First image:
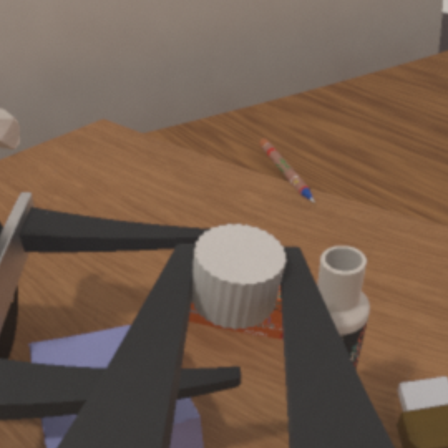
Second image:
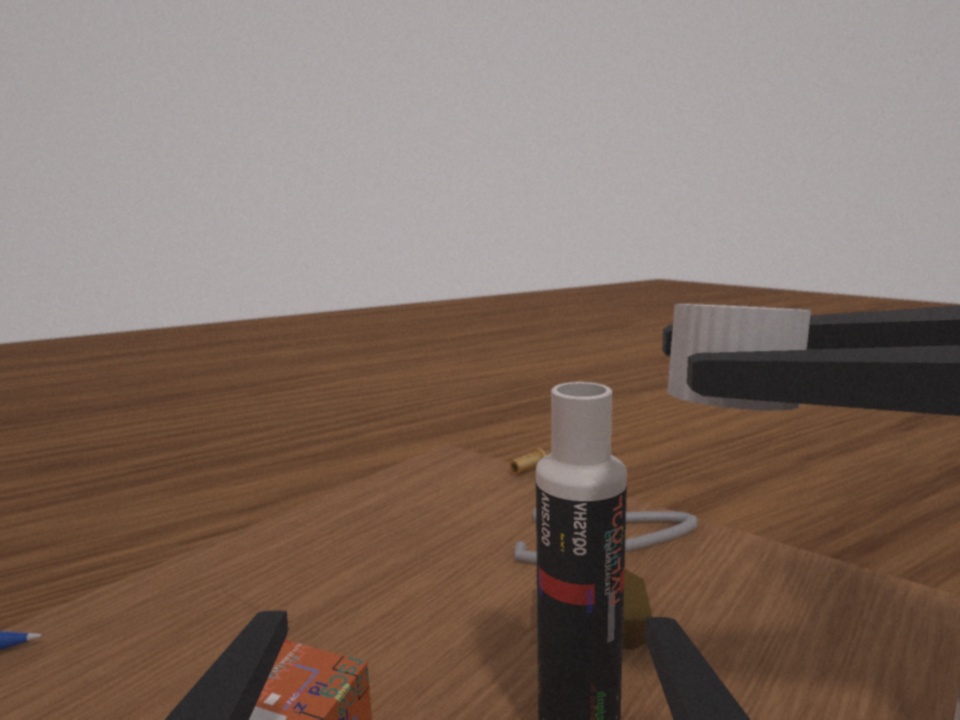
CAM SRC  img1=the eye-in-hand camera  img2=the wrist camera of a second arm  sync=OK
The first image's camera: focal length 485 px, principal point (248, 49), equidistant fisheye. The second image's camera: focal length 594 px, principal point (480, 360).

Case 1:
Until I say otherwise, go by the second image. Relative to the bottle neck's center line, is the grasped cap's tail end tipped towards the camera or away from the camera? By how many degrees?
7° away

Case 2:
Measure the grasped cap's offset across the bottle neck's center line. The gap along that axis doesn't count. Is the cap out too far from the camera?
No

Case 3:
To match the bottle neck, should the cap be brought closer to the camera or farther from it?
Farther

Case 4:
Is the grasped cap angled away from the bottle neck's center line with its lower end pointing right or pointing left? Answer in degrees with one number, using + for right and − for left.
-2

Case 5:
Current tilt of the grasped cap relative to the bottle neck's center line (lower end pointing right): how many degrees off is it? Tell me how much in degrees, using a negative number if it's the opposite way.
-2

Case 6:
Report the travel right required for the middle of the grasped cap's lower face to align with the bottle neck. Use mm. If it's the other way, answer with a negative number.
-29.3
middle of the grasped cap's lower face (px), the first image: (233, 297)
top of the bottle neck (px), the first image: (343, 259)
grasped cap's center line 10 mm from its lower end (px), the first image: (237, 270)
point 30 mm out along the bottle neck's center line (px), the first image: (354, 176)
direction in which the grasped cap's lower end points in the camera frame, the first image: [-0.12, 0.94, 0.31]
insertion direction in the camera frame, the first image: [-0.01, 0.97, 0.25]
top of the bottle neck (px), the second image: (581, 389)
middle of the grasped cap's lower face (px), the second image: (731, 398)
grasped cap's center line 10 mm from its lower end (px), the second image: (736, 341)
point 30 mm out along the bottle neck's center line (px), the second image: (582, 262)
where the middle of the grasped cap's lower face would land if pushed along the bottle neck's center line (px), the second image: (728, 441)
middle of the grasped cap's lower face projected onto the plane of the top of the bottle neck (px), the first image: (233, 318)
